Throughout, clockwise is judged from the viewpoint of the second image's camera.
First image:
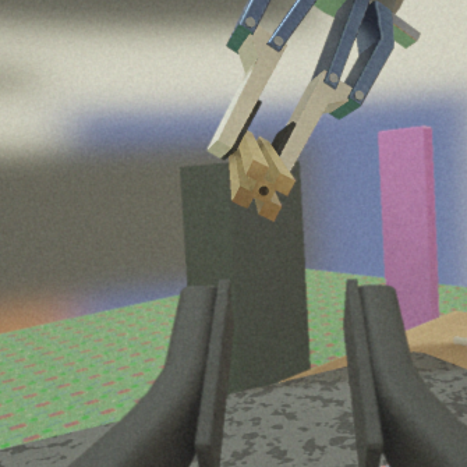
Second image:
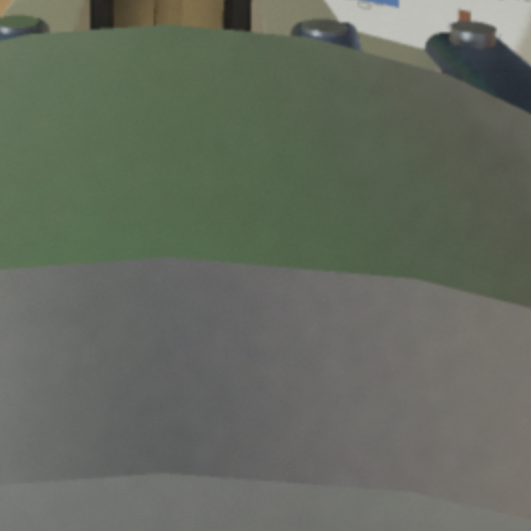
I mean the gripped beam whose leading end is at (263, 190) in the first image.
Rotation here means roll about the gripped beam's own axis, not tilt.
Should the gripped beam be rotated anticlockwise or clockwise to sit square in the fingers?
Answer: Anticlockwise
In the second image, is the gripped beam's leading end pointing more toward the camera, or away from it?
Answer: Away
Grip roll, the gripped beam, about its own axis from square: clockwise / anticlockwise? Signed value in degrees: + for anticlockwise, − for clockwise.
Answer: -4.4
